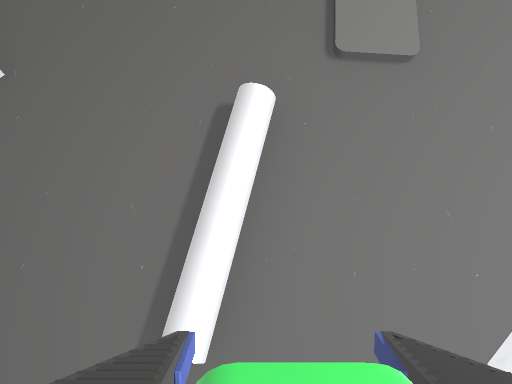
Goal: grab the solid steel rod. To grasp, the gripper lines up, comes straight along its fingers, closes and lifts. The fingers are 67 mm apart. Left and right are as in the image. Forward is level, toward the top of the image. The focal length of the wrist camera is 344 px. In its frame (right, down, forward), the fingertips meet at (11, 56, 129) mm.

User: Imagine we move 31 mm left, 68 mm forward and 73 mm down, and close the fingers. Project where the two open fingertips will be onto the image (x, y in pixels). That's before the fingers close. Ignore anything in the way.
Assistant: (171, 214) and (276, 214)

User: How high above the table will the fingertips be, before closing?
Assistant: 24 mm

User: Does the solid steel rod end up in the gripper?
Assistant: No.

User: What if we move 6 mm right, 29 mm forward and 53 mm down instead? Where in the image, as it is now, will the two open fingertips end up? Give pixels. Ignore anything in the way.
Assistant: (225, 274) and (348, 274)

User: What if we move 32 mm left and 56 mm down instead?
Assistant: (153, 330) and (279, 331)

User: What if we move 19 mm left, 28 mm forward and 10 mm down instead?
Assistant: (157, 269) and (314, 269)

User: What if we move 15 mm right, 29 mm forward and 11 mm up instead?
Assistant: (233, 259) and (414, 259)
